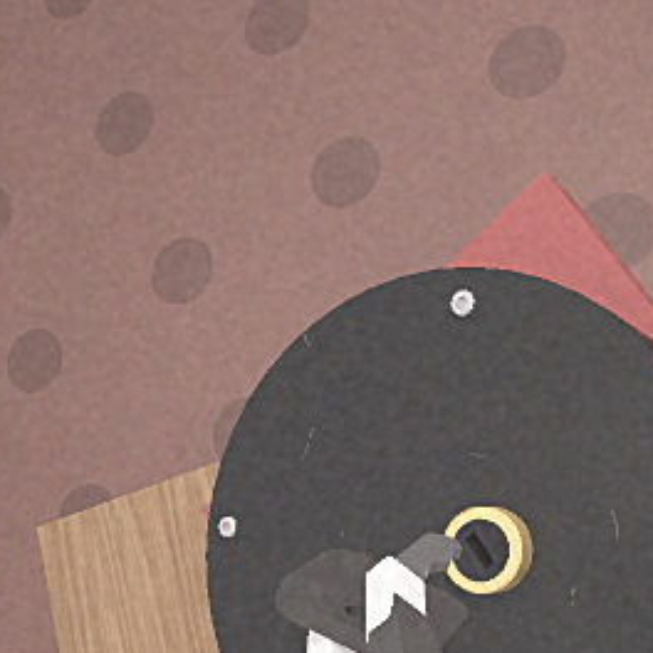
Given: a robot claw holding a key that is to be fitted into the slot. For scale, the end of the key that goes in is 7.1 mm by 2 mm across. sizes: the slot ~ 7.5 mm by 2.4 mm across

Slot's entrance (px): (479, 550)
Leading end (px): (448, 541)
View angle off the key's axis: 22°
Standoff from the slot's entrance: 28.2 mm
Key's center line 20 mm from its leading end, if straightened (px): (392, 542)
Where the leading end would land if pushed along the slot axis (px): (511, 540)
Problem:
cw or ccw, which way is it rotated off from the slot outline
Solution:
ccw
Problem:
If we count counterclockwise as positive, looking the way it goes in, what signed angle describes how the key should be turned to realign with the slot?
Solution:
-29°
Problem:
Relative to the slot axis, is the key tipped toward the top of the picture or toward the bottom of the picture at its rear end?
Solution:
Down
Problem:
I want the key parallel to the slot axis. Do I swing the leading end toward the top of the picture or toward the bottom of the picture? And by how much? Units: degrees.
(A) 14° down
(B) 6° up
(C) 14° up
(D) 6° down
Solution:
A
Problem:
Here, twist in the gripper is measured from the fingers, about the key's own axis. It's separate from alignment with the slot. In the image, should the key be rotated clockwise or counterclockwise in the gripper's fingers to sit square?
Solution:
clockwise
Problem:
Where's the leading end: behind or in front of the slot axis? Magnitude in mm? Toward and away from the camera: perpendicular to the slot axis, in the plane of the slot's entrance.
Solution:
6.8 mm in front
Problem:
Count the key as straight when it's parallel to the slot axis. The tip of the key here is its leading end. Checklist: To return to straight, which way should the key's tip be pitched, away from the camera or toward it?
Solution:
The tip should be pitched 9° toward the camera.
